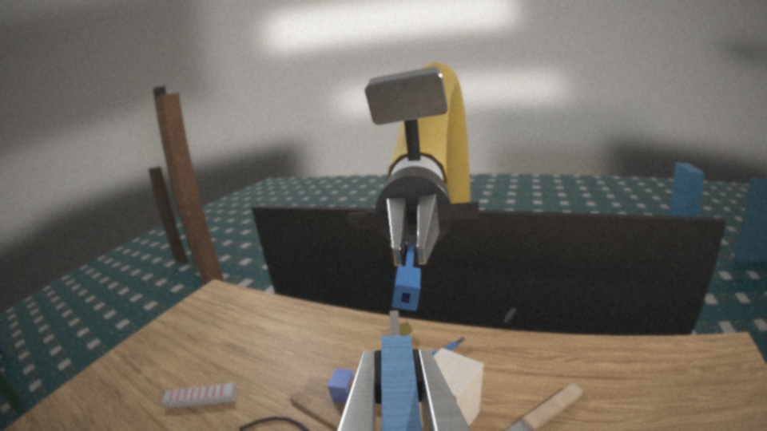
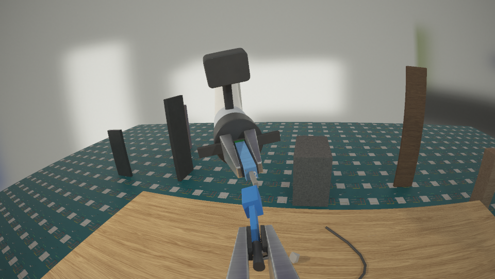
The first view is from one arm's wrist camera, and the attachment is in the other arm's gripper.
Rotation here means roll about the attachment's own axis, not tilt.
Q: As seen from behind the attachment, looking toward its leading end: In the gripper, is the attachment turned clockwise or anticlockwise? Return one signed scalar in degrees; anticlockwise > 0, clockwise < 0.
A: 13

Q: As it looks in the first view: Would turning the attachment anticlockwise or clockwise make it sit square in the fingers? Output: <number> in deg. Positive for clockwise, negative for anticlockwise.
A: -13

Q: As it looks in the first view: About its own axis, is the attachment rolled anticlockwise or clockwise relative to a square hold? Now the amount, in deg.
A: clockwise, 13°

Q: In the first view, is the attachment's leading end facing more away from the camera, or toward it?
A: toward

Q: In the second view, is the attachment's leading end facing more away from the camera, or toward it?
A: away
